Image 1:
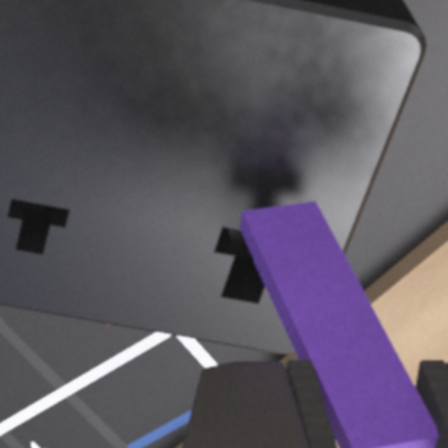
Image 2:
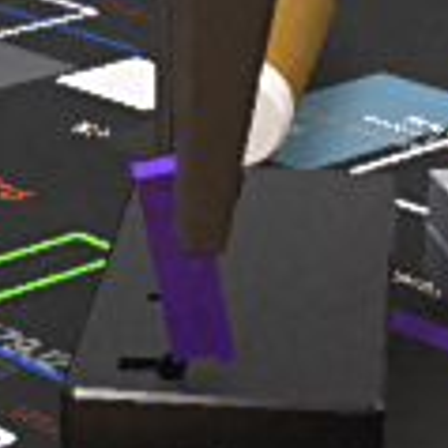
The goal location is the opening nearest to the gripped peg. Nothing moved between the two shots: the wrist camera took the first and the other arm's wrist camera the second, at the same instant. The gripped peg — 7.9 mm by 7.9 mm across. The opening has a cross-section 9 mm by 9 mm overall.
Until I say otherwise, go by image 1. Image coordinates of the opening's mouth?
(251, 267)
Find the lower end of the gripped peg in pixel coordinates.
(273, 233)
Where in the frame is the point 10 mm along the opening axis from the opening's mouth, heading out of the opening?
(263, 325)
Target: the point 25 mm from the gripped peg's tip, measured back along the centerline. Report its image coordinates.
(369, 430)
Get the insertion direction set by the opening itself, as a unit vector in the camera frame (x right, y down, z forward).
[0.01, -0.49, 0.87]
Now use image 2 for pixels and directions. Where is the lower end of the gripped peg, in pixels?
(201, 349)
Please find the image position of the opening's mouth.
(152, 364)
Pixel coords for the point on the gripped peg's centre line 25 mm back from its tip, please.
(170, 193)
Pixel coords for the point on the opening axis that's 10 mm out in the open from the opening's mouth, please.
(153, 294)
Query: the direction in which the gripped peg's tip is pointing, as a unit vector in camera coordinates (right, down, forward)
[0.17, 0.79, 0.59]
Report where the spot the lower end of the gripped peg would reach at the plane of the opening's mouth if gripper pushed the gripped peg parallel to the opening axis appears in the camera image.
(201, 368)
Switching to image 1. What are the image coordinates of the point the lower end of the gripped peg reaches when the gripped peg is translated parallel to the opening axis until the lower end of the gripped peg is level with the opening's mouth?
(270, 219)
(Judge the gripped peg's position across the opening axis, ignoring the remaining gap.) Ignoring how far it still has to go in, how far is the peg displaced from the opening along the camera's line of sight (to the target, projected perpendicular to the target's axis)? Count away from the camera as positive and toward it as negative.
-6 mm
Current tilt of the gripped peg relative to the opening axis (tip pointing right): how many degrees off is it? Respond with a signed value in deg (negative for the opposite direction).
-9
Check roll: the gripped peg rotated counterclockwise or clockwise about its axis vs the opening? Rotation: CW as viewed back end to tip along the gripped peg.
Counterclockwise
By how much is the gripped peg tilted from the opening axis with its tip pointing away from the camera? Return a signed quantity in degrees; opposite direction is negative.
-15
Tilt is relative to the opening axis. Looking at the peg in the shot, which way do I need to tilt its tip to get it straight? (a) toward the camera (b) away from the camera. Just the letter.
b
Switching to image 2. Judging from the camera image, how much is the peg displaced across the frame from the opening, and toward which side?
6 mm toward the right
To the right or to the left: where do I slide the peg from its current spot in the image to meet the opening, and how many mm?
To the left, 6 mm
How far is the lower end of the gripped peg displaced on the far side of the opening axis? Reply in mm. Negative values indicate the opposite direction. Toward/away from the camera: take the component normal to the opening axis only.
-1
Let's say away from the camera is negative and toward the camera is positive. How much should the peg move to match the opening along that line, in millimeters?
-1 mm
